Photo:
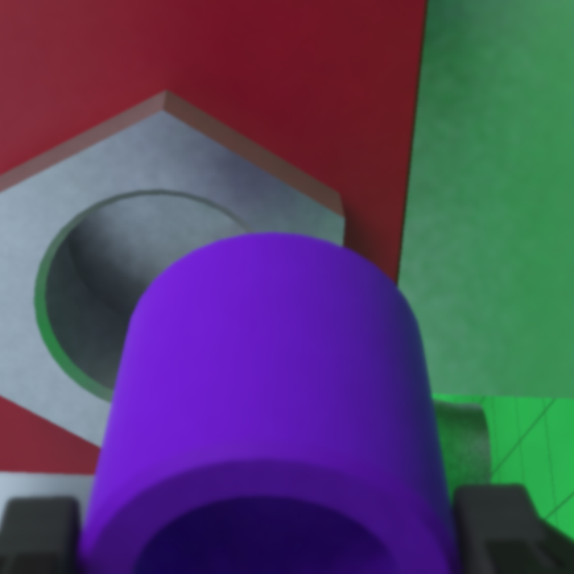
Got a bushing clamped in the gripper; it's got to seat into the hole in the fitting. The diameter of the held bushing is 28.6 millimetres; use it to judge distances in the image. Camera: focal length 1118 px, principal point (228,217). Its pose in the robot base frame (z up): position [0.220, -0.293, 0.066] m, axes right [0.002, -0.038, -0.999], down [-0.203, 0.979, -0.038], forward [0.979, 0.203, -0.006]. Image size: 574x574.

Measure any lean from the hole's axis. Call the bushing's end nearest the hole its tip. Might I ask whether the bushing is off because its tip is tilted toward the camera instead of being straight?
Yes
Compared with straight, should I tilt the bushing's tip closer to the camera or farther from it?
Farther from the camera.
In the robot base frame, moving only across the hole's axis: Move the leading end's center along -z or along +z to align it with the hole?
+z
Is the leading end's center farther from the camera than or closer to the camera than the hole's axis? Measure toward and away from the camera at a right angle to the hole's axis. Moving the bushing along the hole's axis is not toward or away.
Closer
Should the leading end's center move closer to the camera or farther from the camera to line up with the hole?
Farther
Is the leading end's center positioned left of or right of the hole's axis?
Right
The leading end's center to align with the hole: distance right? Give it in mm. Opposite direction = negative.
-12.6
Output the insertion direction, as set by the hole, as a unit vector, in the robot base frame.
[0.98, -0.19, 0.00]
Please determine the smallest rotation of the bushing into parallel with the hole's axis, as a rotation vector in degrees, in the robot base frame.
[0, -2, 6]
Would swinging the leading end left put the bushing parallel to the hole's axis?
Yes
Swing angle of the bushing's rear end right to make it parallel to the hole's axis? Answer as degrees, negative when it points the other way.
2
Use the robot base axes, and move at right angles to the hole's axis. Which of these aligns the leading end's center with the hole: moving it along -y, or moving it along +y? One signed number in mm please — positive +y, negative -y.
9.8
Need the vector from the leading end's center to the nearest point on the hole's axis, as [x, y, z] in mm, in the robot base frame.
[1.9, 9.8, 12.8]
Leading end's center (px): (273,361)
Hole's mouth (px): (159,306)
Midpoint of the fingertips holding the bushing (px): (267,553)
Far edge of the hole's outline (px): (156,405)
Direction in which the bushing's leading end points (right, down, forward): [0.05, -0.49, 0.87]
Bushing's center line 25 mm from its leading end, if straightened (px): (282,529)
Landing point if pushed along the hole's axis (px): (266,236)
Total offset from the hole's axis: 16.2 mm
